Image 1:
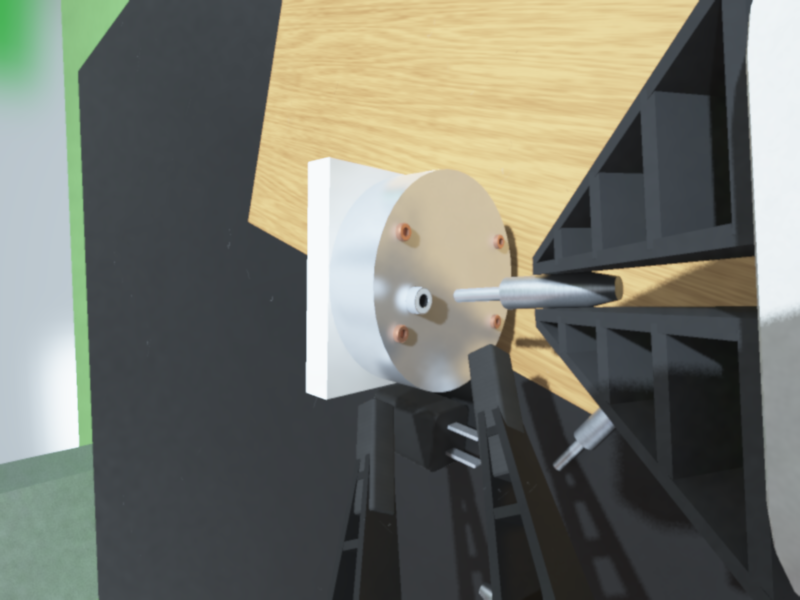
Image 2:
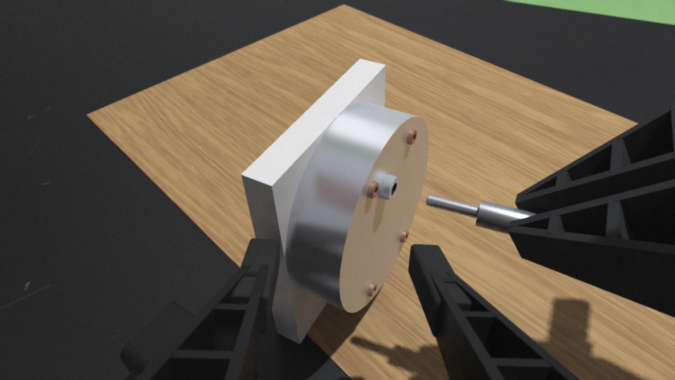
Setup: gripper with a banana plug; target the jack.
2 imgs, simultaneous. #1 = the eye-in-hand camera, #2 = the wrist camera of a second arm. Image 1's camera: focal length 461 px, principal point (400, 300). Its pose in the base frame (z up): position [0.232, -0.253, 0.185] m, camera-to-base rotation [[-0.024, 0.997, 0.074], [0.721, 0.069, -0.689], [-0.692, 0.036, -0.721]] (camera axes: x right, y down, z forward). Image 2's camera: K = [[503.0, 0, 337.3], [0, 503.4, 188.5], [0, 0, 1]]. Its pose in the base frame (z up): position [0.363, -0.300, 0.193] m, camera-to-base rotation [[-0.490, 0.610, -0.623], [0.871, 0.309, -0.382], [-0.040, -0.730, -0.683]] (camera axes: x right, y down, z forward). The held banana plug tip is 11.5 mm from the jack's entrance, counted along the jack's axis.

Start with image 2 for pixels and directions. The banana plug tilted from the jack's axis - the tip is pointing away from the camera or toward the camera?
Toward
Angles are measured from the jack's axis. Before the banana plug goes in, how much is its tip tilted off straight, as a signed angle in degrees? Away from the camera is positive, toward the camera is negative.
-4°
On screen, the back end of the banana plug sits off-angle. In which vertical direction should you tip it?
Down
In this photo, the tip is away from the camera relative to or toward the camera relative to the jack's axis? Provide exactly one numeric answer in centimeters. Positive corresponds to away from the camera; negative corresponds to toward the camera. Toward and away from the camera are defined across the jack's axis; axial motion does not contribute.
0.3
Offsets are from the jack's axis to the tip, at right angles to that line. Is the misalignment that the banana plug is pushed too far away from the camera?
Yes
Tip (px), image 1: (456, 295)
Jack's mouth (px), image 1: (423, 300)
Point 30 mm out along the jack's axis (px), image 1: (505, 308)
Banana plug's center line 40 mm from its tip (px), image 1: (585, 289)
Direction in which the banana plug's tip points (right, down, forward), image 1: [-0.72, 0.03, 0.70]
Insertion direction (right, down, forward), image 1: [-0.72, -0.07, 0.69]
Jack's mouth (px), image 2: (393, 189)
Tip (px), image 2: (426, 199)
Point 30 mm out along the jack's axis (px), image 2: (477, 217)
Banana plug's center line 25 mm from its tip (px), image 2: (500, 218)
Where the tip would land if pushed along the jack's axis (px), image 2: (396, 189)
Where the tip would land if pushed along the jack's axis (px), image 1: (427, 293)
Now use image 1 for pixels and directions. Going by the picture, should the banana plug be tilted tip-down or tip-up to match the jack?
tip-up
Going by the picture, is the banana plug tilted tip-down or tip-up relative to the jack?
tip-down
